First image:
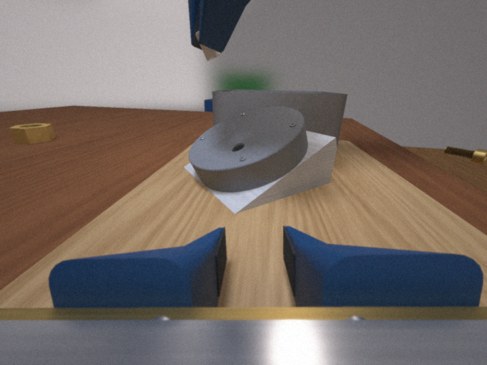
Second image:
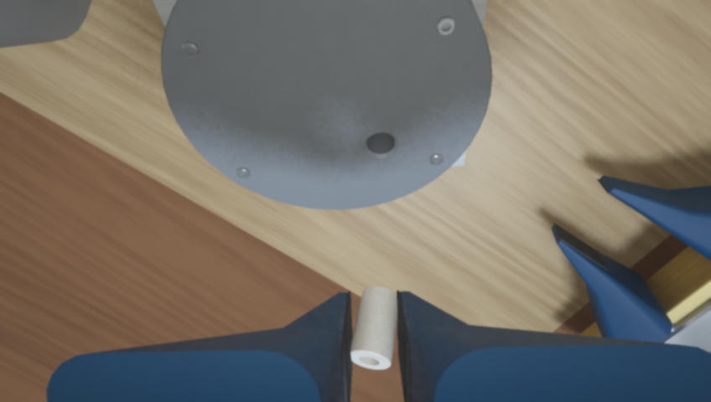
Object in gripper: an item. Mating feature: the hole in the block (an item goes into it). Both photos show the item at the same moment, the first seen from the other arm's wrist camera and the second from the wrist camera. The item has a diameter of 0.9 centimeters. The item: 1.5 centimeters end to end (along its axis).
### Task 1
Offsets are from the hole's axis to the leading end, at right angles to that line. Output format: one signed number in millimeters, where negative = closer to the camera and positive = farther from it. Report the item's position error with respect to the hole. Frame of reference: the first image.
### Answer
5.0
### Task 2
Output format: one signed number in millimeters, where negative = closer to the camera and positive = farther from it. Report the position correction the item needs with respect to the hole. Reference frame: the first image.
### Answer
-5.0
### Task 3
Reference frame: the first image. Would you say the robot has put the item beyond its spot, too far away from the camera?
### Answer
Yes
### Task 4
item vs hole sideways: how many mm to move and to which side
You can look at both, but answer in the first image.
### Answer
6.6 mm, left
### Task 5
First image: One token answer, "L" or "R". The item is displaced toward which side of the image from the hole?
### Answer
R
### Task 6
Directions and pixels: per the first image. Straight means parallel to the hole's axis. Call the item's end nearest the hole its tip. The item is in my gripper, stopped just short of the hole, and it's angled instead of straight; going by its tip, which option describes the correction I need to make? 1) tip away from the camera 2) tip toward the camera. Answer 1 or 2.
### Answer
1
